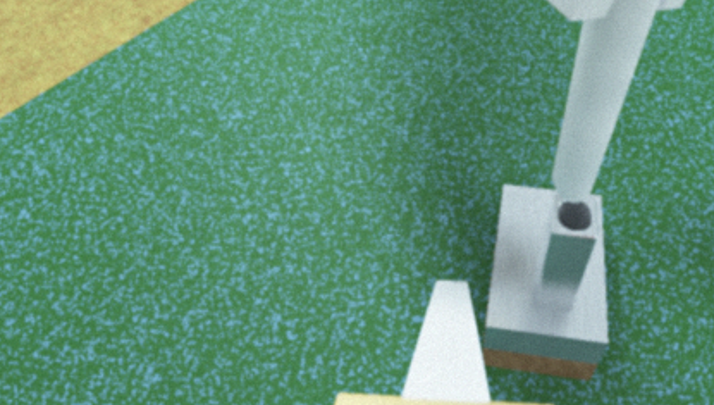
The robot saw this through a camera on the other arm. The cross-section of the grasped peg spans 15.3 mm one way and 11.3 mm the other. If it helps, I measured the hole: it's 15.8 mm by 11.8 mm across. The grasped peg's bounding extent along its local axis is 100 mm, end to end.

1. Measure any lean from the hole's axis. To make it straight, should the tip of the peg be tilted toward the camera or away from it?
The tip should be tilted 19° toward the camera.

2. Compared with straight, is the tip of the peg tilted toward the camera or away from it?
The tip is tilted 19° away from the camera.

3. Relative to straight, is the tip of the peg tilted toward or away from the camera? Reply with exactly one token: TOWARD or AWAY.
AWAY

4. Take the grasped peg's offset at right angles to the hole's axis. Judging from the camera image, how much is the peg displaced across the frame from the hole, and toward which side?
4.1 mm toward the left

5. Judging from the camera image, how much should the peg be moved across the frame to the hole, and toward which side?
4.1 mm toward the right

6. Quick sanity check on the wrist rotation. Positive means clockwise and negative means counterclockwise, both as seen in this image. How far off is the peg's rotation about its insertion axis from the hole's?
-21°

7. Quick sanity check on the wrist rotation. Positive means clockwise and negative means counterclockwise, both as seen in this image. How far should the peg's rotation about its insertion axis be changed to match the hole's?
21°

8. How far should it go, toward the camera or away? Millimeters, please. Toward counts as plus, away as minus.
-4.6 mm

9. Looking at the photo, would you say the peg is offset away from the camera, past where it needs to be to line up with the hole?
No
